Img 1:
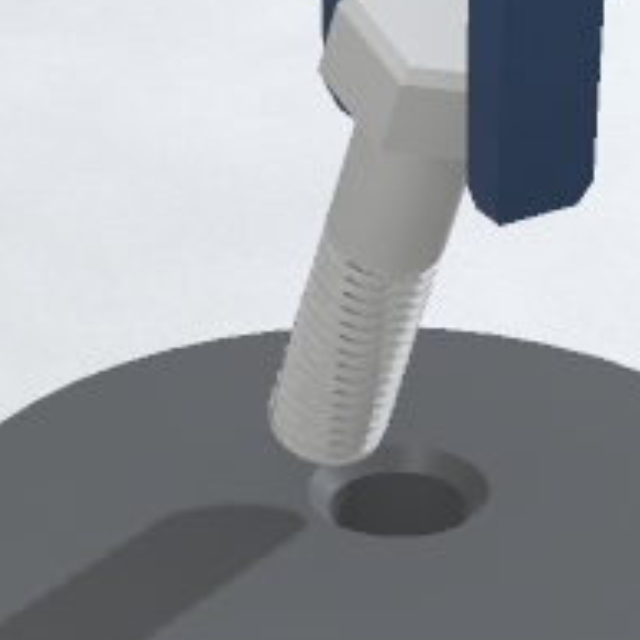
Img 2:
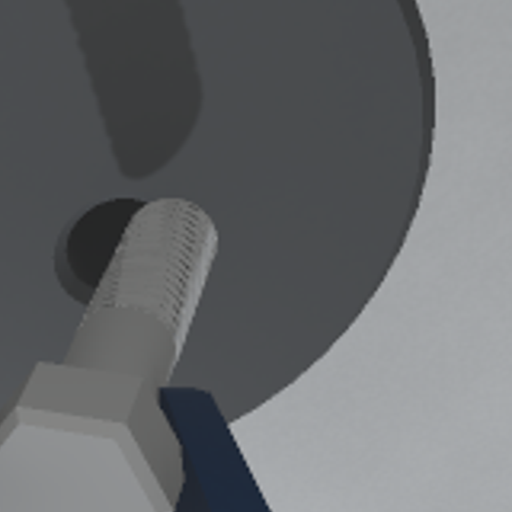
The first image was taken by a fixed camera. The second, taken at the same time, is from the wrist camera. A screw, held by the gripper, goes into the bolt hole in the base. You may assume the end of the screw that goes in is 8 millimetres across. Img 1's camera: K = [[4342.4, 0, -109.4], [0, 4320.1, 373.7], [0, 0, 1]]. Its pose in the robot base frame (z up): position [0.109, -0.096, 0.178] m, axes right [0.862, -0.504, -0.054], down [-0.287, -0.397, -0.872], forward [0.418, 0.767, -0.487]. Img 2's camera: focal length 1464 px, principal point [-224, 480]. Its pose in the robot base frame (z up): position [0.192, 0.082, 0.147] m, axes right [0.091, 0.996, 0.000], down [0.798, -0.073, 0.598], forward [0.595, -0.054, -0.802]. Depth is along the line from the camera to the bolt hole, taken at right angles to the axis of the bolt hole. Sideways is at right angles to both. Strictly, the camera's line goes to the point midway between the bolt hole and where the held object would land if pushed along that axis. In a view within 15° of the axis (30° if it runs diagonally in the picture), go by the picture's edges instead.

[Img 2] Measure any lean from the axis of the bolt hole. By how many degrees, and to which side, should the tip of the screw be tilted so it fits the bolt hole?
20° to the left
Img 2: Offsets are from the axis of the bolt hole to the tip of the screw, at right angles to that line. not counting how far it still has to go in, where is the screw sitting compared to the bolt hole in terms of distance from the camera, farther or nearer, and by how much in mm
nearer, 2.1 mm
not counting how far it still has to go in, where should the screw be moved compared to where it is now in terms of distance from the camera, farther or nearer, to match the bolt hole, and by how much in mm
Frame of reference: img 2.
farther, 2.1 mm
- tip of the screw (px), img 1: [324, 423]
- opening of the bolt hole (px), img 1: [398, 490]
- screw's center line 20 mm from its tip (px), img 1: [388, 223]
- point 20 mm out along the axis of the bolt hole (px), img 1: [399, 226]
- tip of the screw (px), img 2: [171, 238]
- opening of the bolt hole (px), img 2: [120, 252]
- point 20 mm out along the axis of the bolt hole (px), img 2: [168, 370]
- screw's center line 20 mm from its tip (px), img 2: [123, 354]
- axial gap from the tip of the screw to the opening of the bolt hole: 4.9 mm
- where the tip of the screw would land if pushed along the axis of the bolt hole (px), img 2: [160, 212]
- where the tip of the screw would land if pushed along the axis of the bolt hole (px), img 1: [324, 485]
